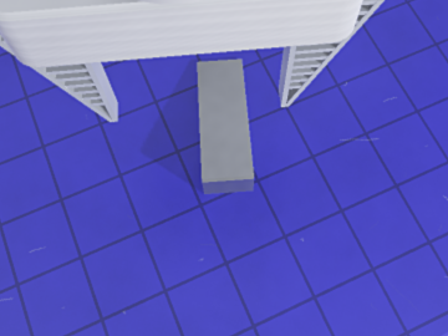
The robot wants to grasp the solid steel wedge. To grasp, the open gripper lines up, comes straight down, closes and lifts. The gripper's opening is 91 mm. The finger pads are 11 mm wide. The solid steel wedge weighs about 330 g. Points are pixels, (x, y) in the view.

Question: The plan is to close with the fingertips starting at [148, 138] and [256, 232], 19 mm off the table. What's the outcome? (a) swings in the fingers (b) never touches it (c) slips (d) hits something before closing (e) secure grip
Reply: c
